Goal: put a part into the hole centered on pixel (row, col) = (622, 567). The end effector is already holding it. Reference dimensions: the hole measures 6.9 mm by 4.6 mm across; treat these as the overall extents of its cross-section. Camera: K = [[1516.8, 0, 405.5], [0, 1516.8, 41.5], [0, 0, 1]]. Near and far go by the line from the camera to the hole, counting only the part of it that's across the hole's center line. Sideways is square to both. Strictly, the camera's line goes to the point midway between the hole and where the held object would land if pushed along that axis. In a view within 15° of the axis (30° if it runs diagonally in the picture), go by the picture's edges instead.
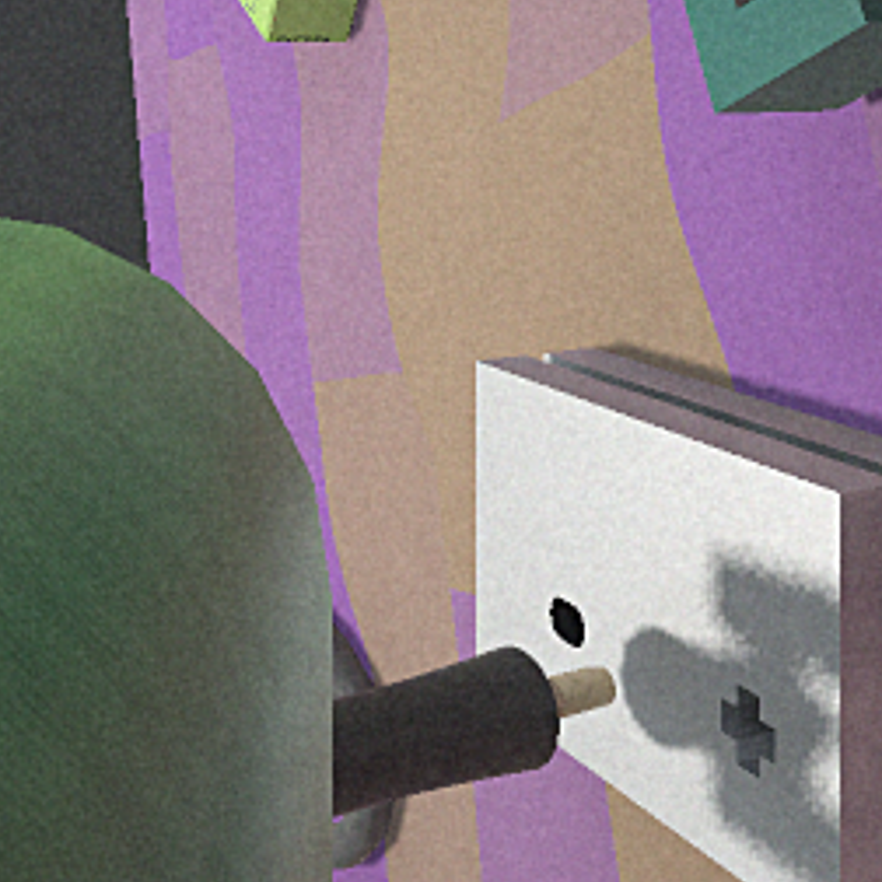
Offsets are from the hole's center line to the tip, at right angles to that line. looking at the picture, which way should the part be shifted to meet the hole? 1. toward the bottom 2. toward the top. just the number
2

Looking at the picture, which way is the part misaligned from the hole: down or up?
Down

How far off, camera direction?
9 mm too close to the camera.

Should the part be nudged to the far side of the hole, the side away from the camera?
Yes

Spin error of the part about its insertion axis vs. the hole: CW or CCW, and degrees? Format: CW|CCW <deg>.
CCW 21

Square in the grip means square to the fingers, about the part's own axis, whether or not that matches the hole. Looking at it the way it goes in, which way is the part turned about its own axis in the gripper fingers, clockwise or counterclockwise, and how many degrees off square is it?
21° counterclockwise

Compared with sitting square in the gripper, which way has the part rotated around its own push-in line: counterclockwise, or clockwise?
It has rotated counterclockwise, by 21 degrees.
